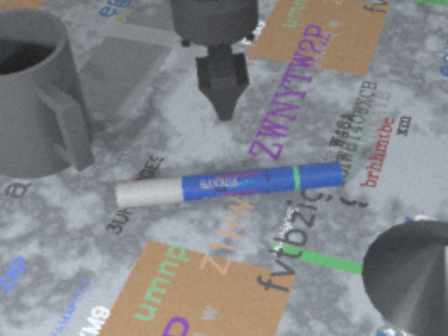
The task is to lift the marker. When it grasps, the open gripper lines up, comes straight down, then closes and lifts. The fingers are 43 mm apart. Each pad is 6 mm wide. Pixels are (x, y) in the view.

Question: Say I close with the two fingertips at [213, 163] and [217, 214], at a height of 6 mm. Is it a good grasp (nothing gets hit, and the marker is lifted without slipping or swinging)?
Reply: Yes.
